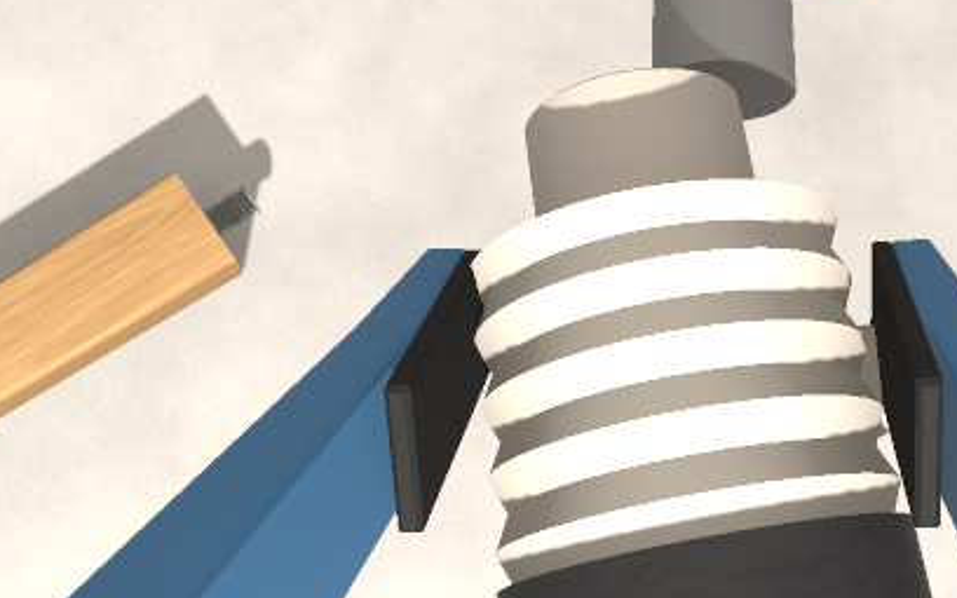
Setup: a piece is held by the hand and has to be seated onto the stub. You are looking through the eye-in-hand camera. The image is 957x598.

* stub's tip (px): (724, 92)
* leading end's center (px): (632, 118)
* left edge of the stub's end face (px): (652, 92)
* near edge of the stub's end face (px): (726, 59)
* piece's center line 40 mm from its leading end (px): (694, 485)
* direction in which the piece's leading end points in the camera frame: [-0.17, -0.89, 0.42]
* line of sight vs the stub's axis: 64°
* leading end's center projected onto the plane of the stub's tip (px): (632, 83)
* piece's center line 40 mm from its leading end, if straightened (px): (626, 492)

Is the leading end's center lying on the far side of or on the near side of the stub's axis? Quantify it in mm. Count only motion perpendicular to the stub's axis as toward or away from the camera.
near side, 2.4 mm

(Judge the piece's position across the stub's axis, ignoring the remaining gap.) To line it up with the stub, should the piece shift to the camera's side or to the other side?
the other side

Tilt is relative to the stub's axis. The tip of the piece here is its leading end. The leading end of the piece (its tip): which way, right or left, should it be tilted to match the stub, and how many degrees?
Right, 10°

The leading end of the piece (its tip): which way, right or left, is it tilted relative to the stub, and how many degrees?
Left, 10°
